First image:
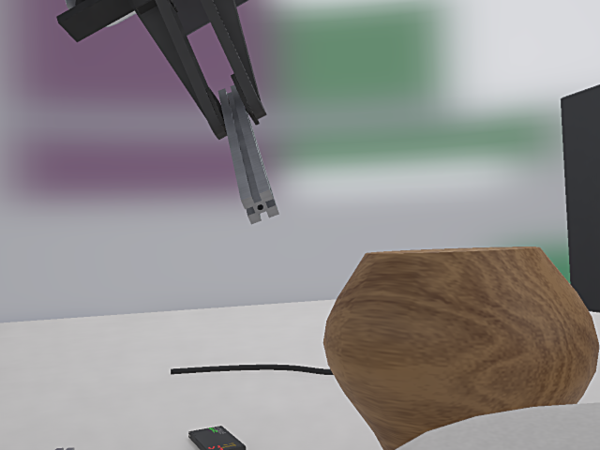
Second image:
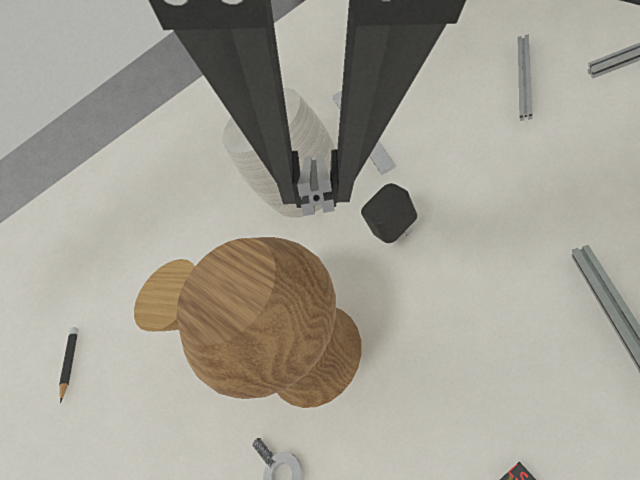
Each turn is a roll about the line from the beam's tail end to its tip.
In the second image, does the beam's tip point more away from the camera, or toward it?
Away
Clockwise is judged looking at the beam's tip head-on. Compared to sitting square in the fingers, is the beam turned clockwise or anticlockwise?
Clockwise
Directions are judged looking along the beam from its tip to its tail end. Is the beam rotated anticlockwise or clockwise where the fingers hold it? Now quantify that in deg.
8 degrees clockwise
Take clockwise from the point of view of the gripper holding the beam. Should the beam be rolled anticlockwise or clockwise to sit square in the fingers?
Clockwise
